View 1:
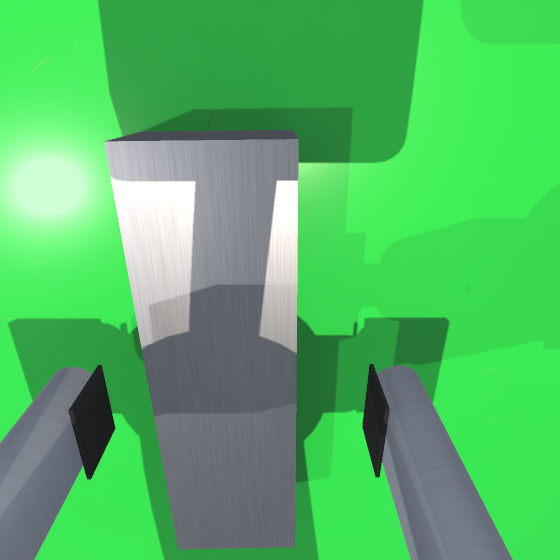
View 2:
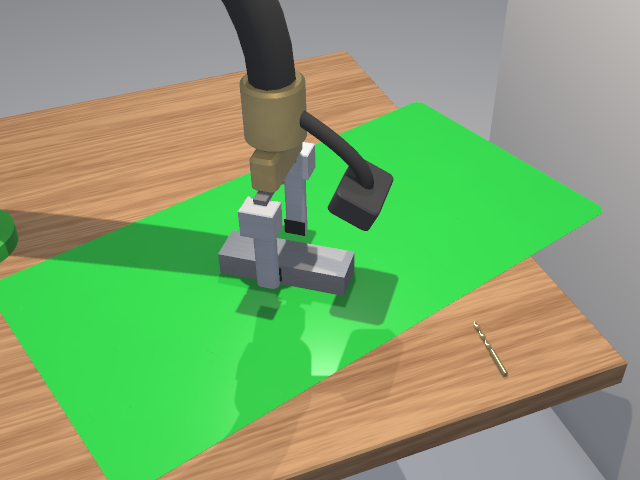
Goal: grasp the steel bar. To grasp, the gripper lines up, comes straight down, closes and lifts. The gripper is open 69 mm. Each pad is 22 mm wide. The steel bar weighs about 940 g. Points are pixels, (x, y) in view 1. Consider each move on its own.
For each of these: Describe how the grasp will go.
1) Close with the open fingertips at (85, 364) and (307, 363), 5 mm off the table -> It's held firmly, and lifts cleanly.
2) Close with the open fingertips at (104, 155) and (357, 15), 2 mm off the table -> It slips out as the fingers close.
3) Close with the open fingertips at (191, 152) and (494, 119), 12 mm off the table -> A finger hits the steel bar on the way in.
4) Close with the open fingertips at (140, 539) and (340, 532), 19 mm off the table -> It swings in the fingers, since they grip too far from its center of mass.
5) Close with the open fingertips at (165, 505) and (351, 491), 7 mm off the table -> It swings in the fingers, since they grip too far from its center of mass.
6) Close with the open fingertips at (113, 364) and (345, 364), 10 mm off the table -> It's held firmly, and lifts cleanly.
